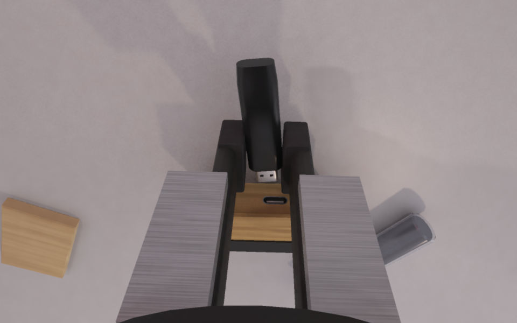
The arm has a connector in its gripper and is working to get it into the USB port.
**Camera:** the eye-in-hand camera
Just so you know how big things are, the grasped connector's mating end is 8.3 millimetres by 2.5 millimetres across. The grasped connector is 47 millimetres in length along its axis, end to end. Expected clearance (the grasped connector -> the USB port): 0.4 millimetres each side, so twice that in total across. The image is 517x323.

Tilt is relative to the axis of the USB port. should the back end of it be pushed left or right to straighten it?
right

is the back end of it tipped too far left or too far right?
left

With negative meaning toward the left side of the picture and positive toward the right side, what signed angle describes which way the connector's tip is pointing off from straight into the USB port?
+5°

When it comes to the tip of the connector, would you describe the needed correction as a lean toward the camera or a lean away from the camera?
Away

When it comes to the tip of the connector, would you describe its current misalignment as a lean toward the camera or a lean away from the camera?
Toward

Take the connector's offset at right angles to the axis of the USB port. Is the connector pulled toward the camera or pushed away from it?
pushed

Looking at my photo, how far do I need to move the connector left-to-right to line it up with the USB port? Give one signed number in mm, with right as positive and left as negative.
+3.1 mm

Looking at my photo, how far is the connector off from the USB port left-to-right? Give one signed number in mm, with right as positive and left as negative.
-3.1 mm
